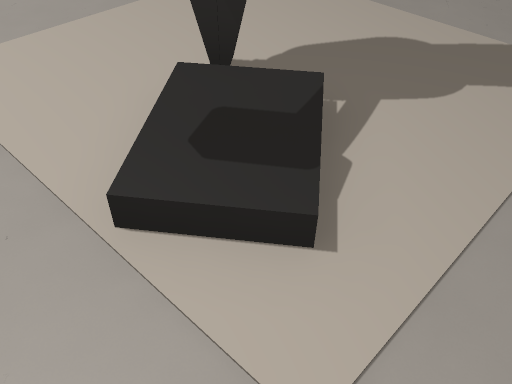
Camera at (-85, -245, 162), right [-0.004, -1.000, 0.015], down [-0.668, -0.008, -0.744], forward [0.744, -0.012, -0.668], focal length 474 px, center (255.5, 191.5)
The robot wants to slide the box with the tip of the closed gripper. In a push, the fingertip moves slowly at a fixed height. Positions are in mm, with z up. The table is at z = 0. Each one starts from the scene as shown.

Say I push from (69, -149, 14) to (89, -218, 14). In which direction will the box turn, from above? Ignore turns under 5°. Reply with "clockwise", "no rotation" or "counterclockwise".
counterclockwise

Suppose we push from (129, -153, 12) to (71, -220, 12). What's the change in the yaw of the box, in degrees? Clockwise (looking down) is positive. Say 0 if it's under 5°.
-31

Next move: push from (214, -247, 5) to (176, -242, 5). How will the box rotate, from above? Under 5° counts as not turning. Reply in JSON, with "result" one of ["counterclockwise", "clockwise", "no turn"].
{"result": "no turn"}

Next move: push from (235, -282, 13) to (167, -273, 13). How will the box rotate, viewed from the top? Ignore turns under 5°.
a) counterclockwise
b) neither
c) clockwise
c

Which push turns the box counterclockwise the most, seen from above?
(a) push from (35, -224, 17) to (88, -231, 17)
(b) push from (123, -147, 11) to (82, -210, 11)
(b)

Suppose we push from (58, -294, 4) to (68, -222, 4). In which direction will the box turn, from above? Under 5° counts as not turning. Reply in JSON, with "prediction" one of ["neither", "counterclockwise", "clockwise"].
{"prediction": "clockwise"}

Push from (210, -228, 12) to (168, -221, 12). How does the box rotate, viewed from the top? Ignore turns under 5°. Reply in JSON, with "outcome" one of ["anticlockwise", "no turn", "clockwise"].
{"outcome": "anticlockwise"}

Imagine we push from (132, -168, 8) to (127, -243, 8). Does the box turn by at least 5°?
No.

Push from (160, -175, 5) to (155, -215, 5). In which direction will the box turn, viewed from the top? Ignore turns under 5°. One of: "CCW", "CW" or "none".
CW

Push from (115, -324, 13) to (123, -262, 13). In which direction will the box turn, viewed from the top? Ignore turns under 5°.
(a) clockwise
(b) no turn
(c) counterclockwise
b

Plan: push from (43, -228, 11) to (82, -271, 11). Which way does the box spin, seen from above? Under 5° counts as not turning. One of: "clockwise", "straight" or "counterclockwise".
counterclockwise

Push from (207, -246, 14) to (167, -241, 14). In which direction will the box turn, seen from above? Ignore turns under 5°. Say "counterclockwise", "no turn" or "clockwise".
no turn

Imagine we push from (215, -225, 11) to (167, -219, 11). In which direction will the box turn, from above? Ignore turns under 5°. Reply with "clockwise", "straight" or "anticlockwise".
anticlockwise
